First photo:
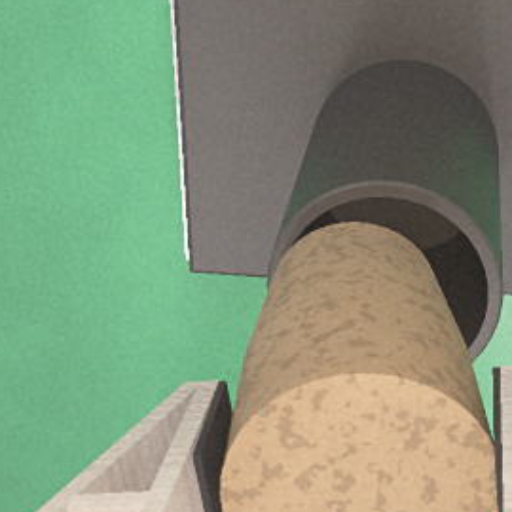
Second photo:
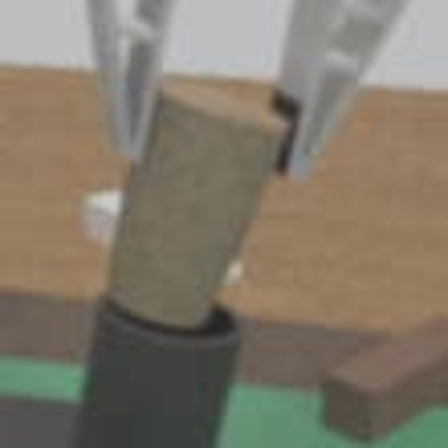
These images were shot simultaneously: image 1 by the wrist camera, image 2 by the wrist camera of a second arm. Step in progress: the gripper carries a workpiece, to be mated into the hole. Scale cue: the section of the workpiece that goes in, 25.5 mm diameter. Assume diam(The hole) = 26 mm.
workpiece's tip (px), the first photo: (354, 300)
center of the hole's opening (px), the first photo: (385, 294)
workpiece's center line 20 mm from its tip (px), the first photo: (358, 382)
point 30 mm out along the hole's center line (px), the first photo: (366, 424)
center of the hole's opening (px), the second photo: (172, 311)
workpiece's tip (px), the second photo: (156, 302)
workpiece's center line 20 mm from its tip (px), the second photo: (186, 208)
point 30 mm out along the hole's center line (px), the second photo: (203, 166)
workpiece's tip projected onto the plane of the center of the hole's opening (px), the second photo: (154, 309)
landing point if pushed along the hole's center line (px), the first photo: (355, 295)

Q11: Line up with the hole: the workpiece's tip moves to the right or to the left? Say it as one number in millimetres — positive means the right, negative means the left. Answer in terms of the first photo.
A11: +3.6

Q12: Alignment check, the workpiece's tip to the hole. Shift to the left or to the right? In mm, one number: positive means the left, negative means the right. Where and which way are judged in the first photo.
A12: -3.6

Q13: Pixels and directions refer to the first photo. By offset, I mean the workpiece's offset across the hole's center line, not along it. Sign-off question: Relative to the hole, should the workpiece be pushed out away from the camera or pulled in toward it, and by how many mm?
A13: In toward the camera, 0.7 mm

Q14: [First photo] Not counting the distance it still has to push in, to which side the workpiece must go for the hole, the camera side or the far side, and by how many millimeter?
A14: To the camera side, 0.7 mm.

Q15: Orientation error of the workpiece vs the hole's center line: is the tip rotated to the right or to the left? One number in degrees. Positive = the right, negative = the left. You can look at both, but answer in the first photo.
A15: -6

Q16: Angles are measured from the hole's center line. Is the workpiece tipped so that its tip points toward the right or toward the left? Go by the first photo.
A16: Its tip points toward the left.

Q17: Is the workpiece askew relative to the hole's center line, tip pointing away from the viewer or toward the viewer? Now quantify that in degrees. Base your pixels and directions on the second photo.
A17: 2 deg toward

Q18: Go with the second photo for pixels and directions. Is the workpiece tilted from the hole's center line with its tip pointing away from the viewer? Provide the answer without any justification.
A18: no
